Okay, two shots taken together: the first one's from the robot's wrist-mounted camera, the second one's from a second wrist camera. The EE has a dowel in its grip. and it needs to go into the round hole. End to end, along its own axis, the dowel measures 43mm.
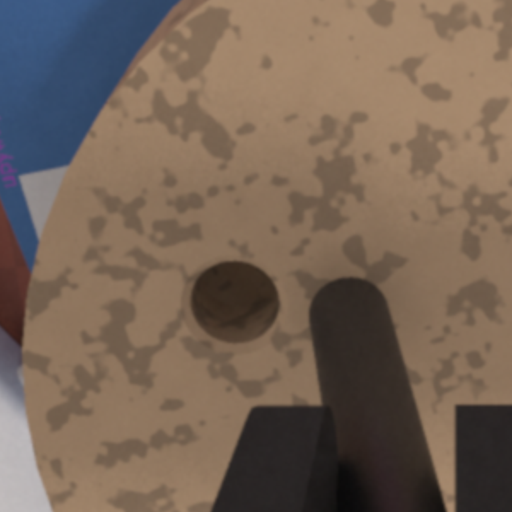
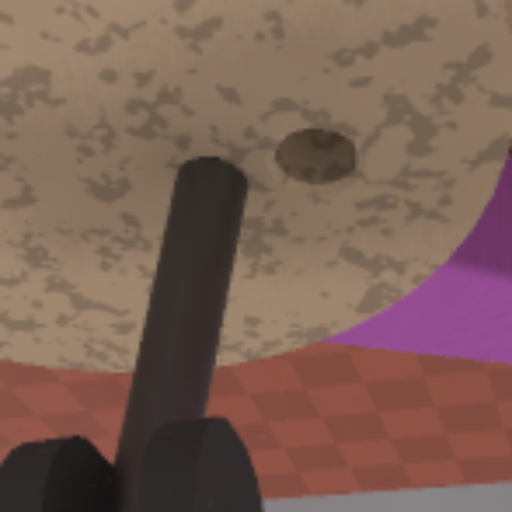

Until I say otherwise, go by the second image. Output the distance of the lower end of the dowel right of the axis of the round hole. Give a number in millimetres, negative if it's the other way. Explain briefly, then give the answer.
Tip at [214, 175], round hole at [315, 163]
Gap along the axis ≈ 0.4 mm
Pushed straight in, it lands at [214, 172]
Its miss has a component of 100.4 px left
Scale that way ≈ 10.24 px/mm
Offset = 100.4 / 10.24 = 9.8 mm
Answer: -9.8
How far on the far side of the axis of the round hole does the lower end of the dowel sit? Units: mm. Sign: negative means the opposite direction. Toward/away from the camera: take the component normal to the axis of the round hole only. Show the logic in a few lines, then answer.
The second image: tip at [214, 175], round hole at [315, 163]
The first image: tip at [348, 310], round hole at [234, 305]
Let g be the gap along the axis, d the offset away from the second image's camera, and s the offset to the right in the second image
s ≈ -9.8 mm
In the second image it looks 1.6 mm out along the axis: 0.77 g + 0.64 d + 0.03 s = 1.6
In the first image it looks -1.4 mm out along the axis: 0.38 g - 0.92 d - 0.09 s = -1.4
Solving: g = 0.3 mm, d = 2.6 mm
Answer: 2.6
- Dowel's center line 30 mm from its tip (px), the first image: [383, 475]
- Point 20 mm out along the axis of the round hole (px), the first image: [216, 402]
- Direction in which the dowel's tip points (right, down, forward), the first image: [-0.11, -0.41, 0.91]
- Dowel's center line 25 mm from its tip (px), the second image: [168, 395]
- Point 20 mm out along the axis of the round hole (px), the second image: [304, 341]
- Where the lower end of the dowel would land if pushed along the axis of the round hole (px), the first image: [347, 309]
